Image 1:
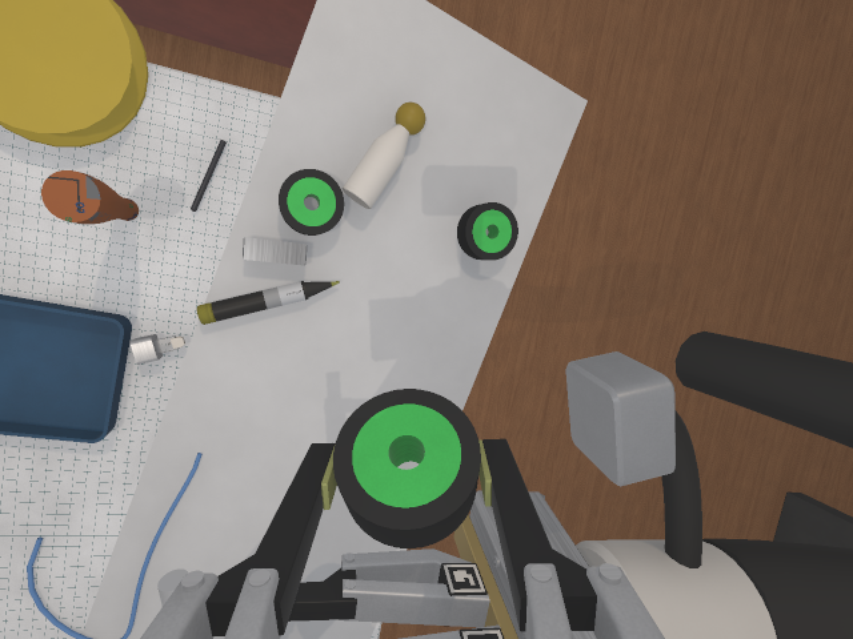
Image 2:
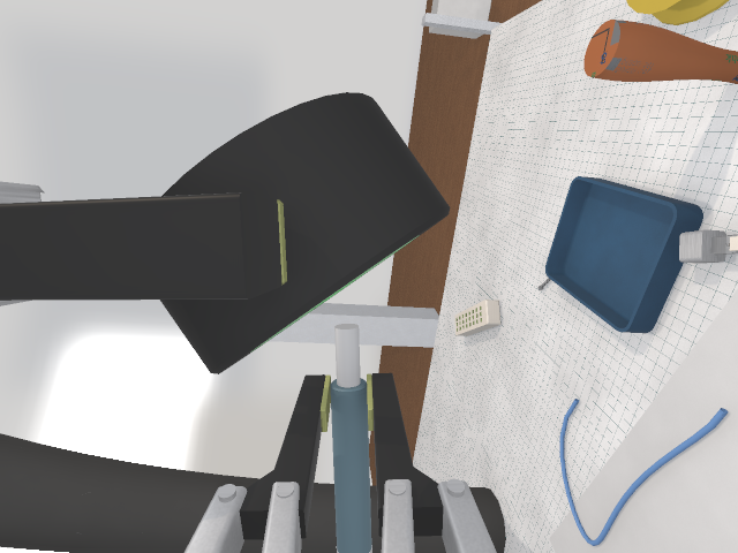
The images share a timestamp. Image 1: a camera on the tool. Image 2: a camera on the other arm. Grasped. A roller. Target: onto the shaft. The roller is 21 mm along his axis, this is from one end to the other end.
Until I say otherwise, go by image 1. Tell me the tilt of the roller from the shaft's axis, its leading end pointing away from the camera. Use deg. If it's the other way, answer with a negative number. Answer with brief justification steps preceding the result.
If it were straight, the roller would be seen about 55° from end-on
It's seen about 22° from end-on
Its back end leans 55 - 22 = 33° nearer to the camera, so its leading end points further from the camera
So: 33

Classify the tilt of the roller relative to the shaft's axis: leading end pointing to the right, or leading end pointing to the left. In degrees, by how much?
11° right

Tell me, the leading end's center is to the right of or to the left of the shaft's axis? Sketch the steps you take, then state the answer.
Leading end at x=410, y=477, shaft at x=173, y=579
Gap along the axis ≈ 27.0 mm
Pushed straight on, it lands at x=412, y=539
Its miss has a component of 244.6 px to the right
Scale that way ≈ 2.94 px/mm
Offset = 244.6 / 2.94 = 83.2 mm
So: Right
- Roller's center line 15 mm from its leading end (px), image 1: x=407, y=459
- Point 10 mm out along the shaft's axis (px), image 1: x=168, y=556
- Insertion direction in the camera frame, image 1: [0.03, 0.96, 0.27]
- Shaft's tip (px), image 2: x=346, y=326
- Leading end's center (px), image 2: x=336, y=292
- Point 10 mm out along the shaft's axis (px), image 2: x=345, y=301
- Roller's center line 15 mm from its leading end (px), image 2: x=288, y=222
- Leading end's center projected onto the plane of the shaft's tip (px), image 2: x=342, y=437

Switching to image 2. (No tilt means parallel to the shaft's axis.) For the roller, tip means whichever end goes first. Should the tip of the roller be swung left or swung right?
It should be swung left.

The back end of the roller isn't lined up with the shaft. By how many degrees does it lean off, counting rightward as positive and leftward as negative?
-33°

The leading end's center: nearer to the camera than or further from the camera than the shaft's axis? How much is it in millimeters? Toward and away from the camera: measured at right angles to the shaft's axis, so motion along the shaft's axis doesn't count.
84.1 mm nearer

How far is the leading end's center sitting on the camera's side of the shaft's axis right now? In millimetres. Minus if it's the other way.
84.1
